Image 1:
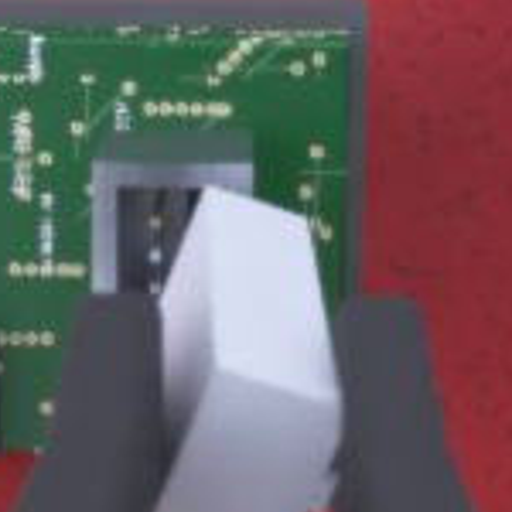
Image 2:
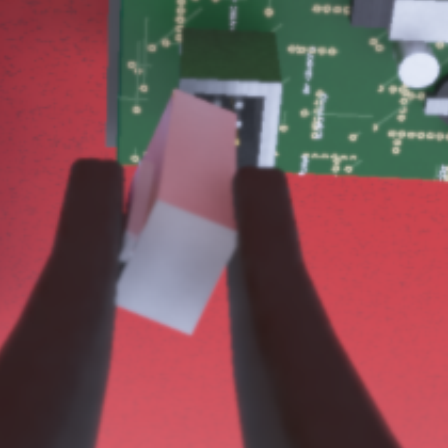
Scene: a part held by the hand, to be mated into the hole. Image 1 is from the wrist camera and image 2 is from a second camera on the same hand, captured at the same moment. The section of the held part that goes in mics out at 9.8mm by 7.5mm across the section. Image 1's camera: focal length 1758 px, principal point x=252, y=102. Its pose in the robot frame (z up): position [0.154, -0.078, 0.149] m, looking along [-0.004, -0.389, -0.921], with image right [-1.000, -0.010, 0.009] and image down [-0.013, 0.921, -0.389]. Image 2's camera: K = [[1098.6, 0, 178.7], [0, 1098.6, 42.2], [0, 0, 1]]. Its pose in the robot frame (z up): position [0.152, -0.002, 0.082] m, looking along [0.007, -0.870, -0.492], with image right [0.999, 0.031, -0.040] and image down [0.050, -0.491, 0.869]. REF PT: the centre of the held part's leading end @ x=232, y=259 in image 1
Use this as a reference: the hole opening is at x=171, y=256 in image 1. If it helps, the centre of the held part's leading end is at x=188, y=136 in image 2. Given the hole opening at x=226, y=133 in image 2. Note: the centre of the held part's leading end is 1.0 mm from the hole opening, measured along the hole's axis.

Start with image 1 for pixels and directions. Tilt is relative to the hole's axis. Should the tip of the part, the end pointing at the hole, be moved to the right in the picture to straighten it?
Yes
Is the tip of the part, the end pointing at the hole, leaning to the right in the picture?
No
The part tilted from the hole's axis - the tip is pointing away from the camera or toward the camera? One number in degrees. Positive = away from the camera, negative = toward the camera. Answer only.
-8.5
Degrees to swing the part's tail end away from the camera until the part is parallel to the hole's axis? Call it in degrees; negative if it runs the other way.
-8.5
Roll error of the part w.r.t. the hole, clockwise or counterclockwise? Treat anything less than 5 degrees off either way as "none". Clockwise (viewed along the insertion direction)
clockwise
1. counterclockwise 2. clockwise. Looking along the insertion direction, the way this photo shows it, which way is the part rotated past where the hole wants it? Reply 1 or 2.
2
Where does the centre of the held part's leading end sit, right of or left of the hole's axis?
right
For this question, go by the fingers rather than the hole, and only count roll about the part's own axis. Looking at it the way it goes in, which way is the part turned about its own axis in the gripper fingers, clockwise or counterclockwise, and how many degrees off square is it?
20.2° clockwise
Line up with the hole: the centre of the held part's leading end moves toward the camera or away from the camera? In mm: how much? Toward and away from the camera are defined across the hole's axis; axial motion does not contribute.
1 mm away
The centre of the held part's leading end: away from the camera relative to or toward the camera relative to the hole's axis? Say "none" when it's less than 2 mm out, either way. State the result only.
none
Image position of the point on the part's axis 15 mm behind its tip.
x=239, y=356
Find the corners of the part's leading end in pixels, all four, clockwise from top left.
x=206, y=182, x=306, y=216, x=256, y=334, x=159, y=301
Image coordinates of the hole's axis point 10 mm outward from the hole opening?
x=164, y=296
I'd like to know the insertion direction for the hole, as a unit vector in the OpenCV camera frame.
[0.00, -0.17, 0.98]
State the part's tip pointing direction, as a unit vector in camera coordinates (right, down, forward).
[-0.04, -0.32, 0.95]
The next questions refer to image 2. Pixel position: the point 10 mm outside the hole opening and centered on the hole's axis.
x=228, y=183
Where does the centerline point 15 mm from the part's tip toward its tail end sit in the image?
x=182, y=196
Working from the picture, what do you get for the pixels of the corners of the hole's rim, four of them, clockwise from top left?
x=194, y=92, x=265, y=96, x=258, y=171, x=189, y=168
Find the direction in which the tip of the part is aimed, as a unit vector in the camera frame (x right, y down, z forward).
[0.05, -0.32, 0.95]
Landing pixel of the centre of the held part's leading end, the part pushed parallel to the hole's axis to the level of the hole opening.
x=188, y=132
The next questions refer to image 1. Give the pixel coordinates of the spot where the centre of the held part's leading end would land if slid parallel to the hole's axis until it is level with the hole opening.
x=232, y=256
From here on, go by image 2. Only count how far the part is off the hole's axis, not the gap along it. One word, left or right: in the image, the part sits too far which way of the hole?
left
